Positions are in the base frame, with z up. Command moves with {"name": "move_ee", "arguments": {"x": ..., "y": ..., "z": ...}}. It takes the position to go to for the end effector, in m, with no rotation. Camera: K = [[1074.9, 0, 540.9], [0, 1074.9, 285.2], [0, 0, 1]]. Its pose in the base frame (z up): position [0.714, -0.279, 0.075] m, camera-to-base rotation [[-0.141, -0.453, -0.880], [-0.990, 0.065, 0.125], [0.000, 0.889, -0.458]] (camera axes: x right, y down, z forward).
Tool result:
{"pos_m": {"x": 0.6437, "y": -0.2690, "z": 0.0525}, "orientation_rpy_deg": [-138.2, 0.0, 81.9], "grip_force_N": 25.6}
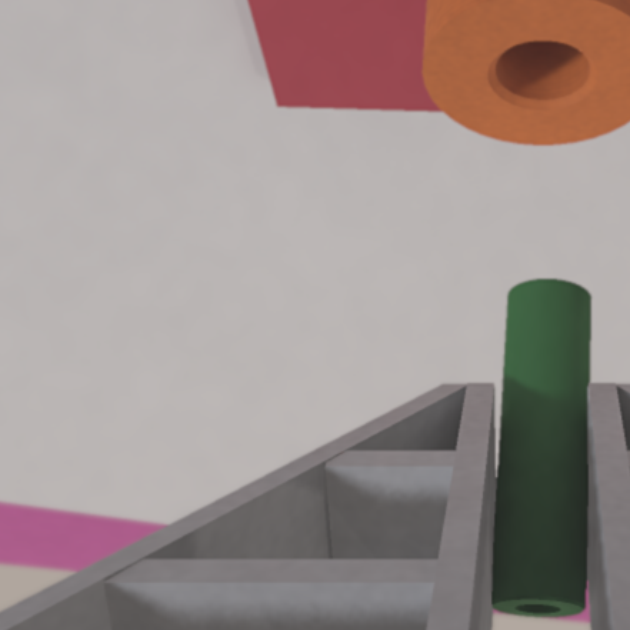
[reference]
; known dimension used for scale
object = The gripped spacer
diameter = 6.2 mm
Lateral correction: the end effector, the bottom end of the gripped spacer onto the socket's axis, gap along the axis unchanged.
{"name": "move_ee", "arguments": {"x": 0.6433, "y": -0.2685, "z": 0.0525}}

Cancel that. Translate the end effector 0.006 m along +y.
{"name": "move_ee", "arguments": {"x": 0.6437, "y": -0.2630, "z": 0.0525}}
